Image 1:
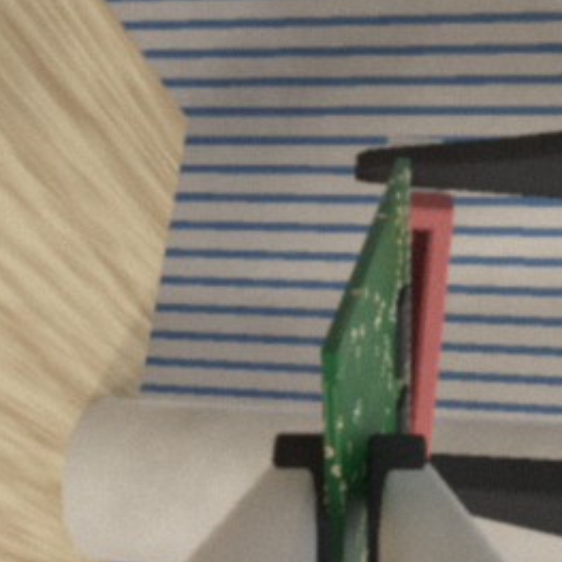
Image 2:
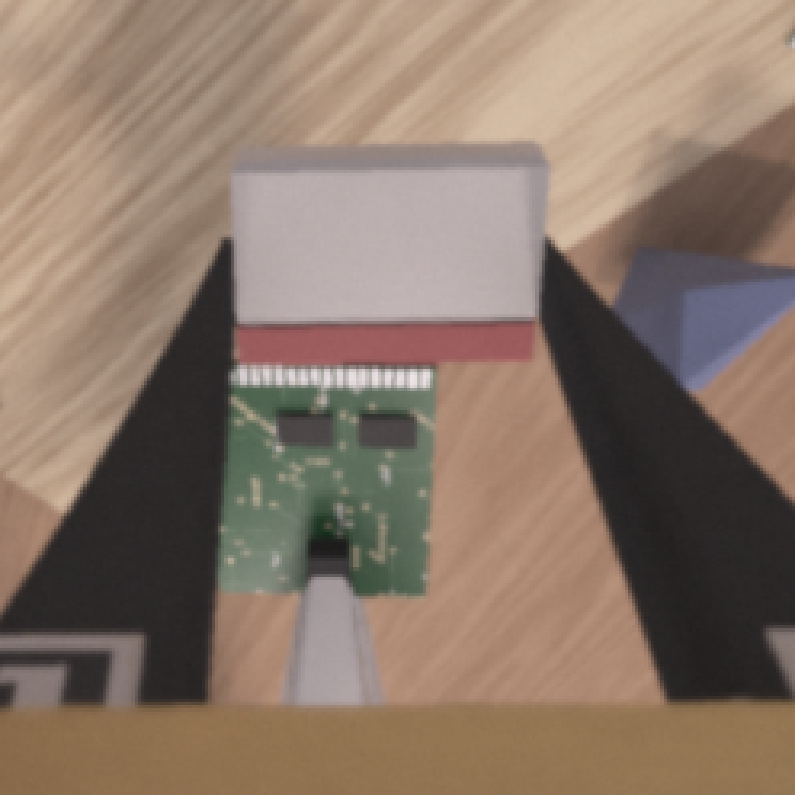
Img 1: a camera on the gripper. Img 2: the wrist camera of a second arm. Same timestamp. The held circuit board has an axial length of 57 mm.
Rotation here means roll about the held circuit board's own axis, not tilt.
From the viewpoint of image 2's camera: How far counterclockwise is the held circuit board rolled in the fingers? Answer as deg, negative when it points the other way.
-1
